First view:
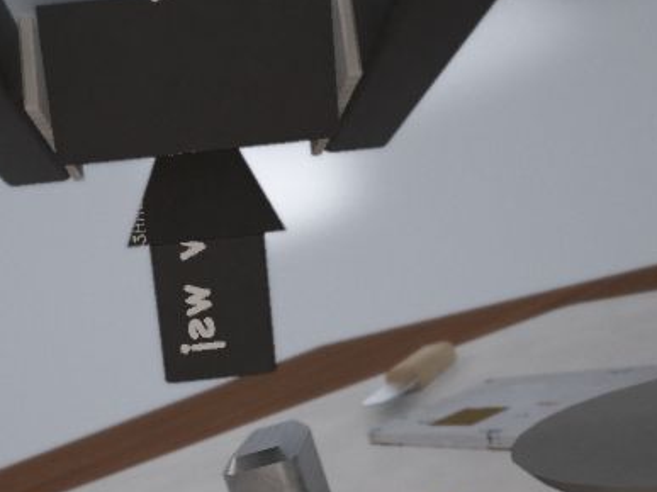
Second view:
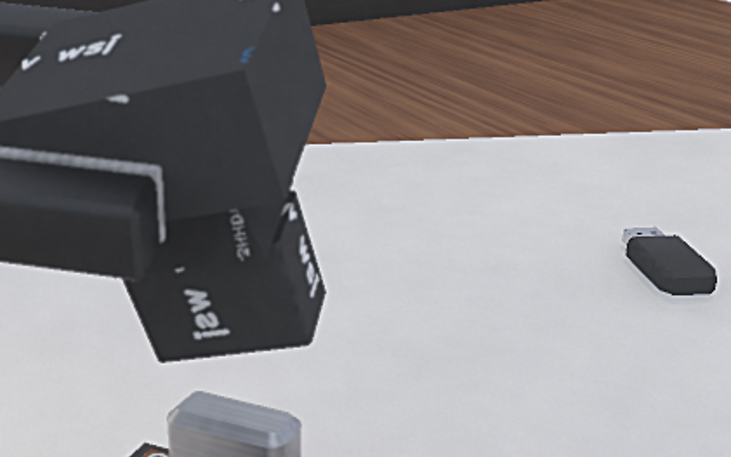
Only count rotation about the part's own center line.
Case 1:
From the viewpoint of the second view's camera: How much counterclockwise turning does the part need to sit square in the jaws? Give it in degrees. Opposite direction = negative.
0
